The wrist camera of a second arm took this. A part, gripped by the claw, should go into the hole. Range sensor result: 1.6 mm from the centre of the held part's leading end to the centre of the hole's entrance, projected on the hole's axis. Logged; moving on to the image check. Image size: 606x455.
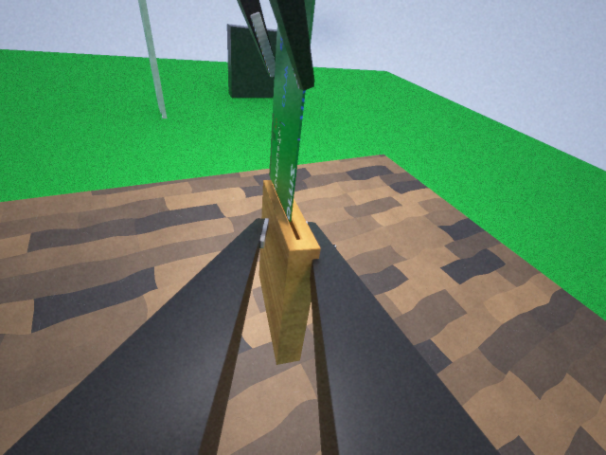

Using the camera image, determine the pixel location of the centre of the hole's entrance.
(284, 206)

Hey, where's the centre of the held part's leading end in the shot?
(278, 194)

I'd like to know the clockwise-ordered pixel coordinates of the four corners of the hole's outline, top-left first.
(273, 184), (276, 184), (300, 237), (296, 238)

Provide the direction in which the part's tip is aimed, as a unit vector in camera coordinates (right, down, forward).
[-0.12, 0.85, 0.51]

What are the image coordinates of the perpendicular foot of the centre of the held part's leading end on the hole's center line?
(285, 203)

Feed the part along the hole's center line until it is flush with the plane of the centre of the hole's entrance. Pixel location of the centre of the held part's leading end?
(278, 197)

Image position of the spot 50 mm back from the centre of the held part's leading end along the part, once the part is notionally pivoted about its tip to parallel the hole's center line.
(286, 83)

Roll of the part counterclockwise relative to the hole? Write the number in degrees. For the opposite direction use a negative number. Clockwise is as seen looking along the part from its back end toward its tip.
0.0

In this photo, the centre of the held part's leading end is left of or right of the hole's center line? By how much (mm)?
Left, 4 mm

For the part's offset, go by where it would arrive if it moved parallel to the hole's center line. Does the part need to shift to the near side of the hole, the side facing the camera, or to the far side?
near

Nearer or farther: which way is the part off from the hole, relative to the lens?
Farther
